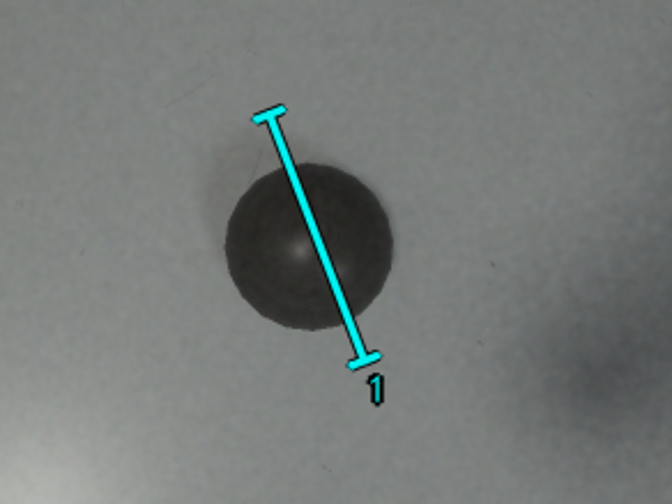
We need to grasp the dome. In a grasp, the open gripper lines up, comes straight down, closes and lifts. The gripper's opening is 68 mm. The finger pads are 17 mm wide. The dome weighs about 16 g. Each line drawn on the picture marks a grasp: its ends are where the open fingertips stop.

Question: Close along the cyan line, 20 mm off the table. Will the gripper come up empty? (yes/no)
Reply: yes
